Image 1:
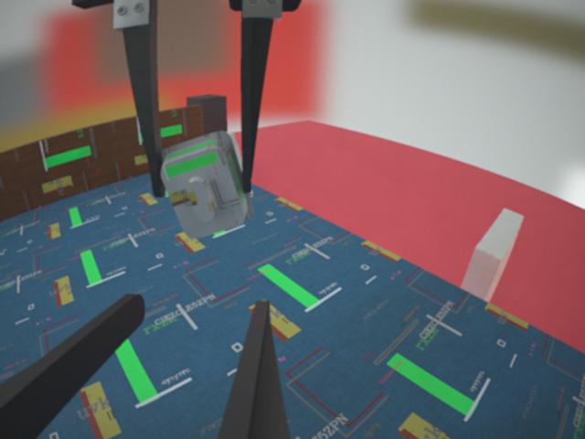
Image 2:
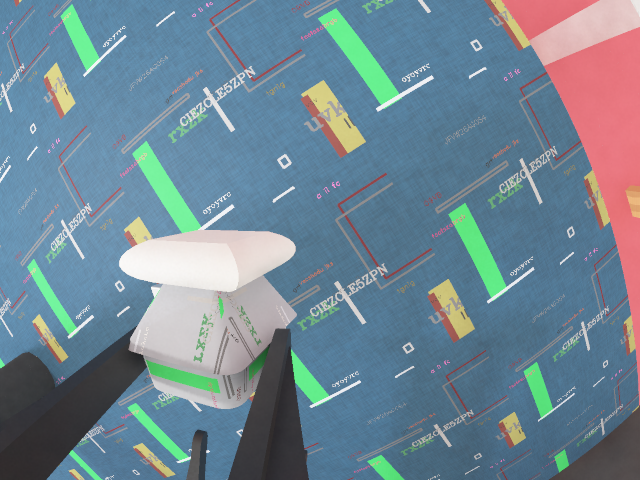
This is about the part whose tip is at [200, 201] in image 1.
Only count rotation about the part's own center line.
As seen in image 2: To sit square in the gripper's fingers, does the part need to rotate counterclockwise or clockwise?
counterclockwise

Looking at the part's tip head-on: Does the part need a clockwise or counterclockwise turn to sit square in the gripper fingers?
clockwise

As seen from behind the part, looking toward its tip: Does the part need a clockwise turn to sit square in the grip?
no

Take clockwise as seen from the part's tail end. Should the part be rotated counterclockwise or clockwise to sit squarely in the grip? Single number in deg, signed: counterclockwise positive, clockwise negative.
15.0
